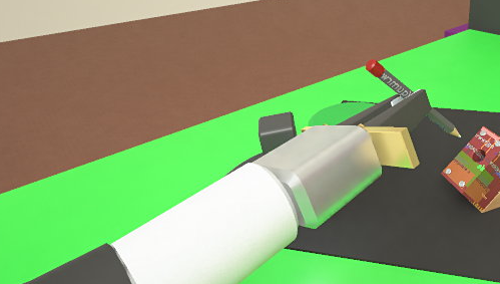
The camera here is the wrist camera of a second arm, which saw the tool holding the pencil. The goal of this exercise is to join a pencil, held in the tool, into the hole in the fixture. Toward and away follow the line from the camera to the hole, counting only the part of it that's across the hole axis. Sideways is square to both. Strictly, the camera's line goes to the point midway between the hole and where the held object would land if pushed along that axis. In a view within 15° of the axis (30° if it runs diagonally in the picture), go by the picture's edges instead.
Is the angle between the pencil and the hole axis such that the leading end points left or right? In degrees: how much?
right, 5°
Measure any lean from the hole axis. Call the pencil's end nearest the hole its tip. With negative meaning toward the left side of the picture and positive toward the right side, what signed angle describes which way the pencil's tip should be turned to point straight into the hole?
-5°
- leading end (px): (460, 137)
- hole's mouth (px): (478, 155)
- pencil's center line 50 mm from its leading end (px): (421, 105)
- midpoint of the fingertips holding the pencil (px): (417, 99)
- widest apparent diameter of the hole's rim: 14 px
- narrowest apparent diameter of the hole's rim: 11 px
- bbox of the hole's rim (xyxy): [471, 149, 484, 161]
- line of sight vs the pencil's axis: 43°
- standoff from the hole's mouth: 28.7 mm
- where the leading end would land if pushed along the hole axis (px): (478, 155)
